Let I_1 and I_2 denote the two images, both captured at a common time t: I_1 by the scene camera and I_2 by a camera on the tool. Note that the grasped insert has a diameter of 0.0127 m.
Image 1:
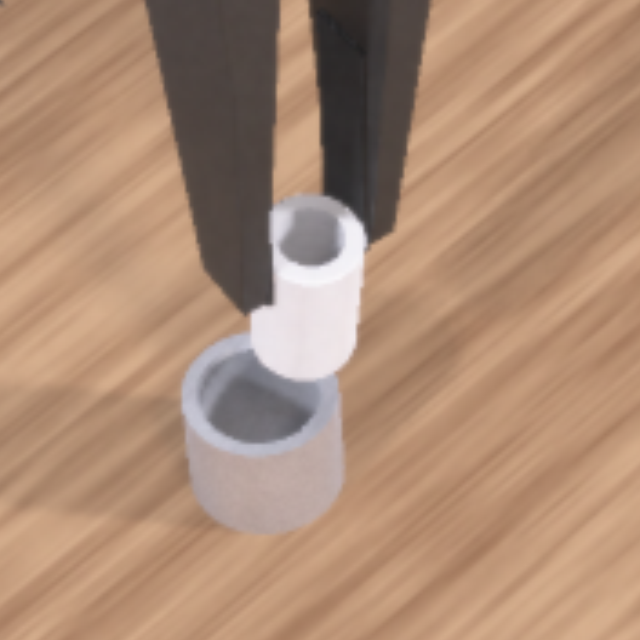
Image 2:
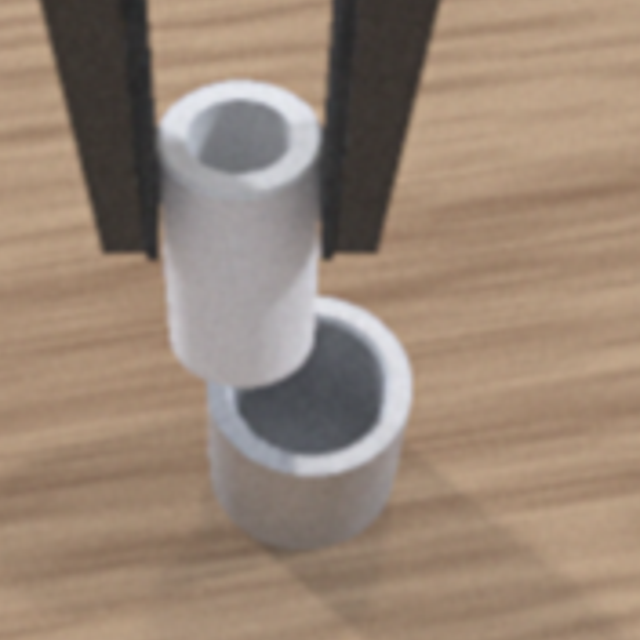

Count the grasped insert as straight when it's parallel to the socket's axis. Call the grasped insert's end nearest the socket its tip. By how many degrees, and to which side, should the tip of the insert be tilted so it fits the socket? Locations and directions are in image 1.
5° to the right
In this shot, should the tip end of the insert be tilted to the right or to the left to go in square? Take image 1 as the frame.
It should be tilted to the right.
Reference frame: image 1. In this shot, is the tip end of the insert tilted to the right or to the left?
It's tilted to the left.
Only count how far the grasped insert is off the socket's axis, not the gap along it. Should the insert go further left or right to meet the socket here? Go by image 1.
left
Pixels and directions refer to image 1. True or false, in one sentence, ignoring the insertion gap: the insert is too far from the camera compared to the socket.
True, it is too far from the camera.
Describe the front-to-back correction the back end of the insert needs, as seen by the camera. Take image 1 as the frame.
Leaning away from the camera
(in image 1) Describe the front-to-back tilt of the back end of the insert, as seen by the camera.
Leaning toward the camera
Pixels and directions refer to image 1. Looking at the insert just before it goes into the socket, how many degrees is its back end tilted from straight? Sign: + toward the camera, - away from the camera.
+7°
